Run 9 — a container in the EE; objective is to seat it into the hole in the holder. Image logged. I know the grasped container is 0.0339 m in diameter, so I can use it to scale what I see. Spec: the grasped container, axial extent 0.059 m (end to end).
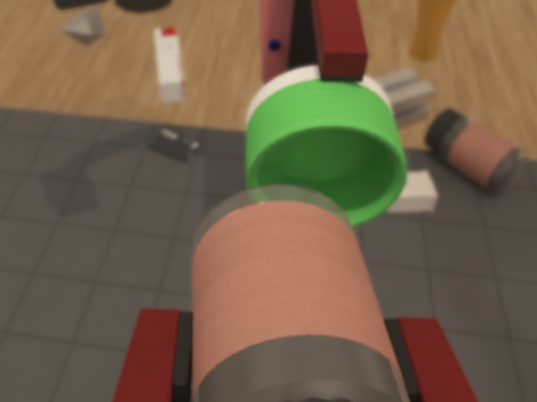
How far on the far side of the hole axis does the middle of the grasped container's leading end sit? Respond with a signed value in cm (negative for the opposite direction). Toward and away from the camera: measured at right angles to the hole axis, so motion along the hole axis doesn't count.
-1.8

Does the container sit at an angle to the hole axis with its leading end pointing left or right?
left

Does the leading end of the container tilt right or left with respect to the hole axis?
left

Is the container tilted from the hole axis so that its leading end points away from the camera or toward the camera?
away

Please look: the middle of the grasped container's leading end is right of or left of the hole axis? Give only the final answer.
left

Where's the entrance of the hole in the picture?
(326, 182)

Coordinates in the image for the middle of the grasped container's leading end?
(272, 241)

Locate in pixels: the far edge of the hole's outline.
(328, 224)

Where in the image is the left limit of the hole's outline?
(258, 187)

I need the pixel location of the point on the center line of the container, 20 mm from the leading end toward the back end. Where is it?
(284, 317)

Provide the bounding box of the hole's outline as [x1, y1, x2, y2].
[258, 133, 395, 224]

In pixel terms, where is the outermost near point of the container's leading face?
(264, 187)

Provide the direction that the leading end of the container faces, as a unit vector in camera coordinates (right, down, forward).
[-0.03, -0.49, 0.87]

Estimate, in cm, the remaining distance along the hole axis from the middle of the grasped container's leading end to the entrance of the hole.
3.1 cm

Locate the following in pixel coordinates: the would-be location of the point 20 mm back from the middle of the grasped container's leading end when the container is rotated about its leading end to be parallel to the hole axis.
(276, 330)

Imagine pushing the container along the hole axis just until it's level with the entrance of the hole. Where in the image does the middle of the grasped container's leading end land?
(267, 139)
